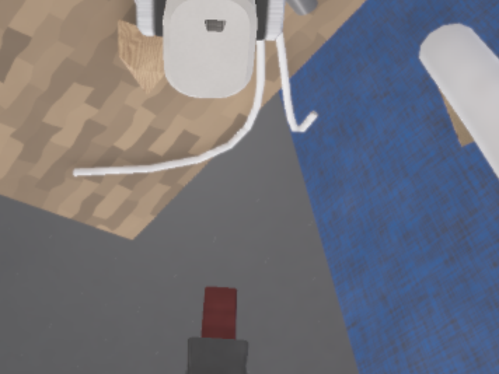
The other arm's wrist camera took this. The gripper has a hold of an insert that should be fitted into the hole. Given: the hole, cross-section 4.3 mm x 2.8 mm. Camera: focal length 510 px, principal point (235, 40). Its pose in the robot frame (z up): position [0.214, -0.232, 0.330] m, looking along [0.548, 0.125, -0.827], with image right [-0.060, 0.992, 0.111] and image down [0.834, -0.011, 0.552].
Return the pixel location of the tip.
(220, 292)
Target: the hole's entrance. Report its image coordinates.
(215, 25)
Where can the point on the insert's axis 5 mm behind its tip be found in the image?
(218, 332)
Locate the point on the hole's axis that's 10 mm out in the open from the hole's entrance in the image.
(214, 54)
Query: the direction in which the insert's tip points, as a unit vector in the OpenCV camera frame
[0.03, -0.50, 0.86]
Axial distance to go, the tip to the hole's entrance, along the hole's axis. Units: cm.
5.01 cm
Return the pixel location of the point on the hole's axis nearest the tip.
(210, 246)
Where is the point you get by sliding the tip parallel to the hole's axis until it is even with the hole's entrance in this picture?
(221, 64)
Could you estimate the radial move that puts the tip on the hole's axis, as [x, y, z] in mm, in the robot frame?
[-9.4, -1.6, -0.2]
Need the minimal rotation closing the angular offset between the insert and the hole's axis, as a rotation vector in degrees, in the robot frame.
[-3, 2, 0]
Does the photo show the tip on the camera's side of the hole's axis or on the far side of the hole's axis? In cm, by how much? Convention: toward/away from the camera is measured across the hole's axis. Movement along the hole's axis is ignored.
Far side, 0.95 cm
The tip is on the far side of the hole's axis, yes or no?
Yes
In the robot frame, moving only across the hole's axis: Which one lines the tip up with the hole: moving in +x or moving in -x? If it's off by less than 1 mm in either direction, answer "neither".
-x
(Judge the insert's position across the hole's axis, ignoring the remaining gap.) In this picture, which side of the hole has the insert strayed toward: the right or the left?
It has strayed toward the right.
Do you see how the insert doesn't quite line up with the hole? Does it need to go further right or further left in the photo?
It needs to go further left.
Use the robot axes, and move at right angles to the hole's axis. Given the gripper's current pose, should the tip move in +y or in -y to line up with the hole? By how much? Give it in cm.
-y, 0.16 cm
